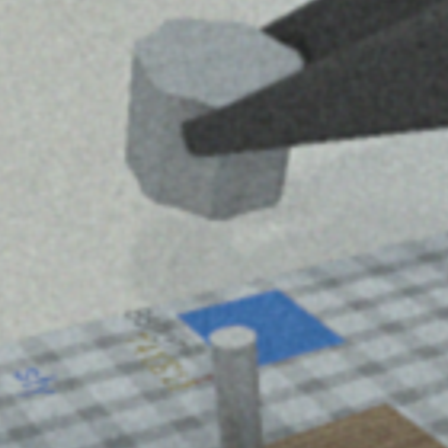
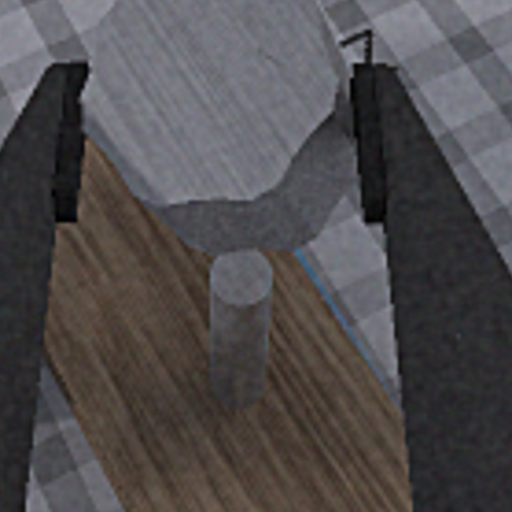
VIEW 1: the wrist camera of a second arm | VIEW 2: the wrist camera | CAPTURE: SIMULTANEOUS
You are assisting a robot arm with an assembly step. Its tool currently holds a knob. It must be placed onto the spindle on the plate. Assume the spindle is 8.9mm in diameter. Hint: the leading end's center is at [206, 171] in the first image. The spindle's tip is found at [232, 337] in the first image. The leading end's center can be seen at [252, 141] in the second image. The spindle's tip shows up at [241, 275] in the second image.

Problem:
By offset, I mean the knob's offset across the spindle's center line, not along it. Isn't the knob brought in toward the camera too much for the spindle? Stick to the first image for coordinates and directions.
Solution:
No
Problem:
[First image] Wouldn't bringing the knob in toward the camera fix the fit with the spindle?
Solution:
Yes
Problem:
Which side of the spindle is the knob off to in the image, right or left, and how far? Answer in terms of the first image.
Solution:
Left, 2 mm
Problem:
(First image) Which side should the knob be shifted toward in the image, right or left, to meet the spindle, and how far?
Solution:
Right, 2 mm
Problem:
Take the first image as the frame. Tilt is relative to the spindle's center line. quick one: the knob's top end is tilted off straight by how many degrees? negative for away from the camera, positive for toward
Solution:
+15.7°
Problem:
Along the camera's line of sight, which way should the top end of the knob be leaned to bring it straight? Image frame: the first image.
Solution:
Away from the camera
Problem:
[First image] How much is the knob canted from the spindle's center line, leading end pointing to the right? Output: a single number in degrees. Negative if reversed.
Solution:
-10.4
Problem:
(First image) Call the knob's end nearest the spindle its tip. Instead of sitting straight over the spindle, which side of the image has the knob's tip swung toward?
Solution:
Left
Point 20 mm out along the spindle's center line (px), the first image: [224, 241]
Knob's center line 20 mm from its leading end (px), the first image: [219, 74]
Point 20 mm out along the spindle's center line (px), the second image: [243, 208]
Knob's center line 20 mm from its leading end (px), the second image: [210, 86]
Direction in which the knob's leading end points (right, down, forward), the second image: [0.26, 0.41, 0.88]
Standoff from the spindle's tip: 33 mm
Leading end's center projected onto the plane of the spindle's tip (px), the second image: [247, 261]
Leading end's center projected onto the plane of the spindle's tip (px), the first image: [221, 335]
